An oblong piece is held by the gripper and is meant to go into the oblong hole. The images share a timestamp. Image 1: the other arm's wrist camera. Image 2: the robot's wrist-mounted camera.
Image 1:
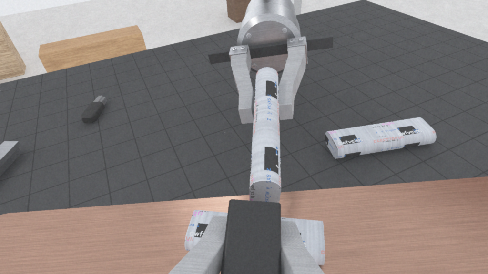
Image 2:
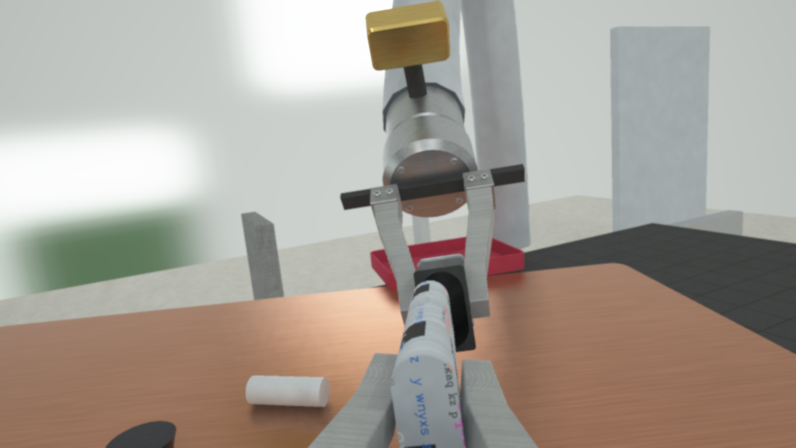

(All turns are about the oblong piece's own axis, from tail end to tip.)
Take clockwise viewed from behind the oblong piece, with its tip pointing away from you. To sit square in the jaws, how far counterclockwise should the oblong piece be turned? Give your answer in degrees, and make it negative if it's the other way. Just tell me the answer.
-10.6

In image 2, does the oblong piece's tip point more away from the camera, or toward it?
Away

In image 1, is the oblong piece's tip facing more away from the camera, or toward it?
Toward

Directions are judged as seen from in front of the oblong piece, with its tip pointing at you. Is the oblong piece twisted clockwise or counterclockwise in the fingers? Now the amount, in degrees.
10.6° clockwise

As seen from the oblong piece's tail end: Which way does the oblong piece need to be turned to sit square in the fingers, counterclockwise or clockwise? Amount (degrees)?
10.6° clockwise

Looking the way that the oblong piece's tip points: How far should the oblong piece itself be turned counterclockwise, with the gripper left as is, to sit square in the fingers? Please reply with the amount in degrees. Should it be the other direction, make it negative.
-10.6
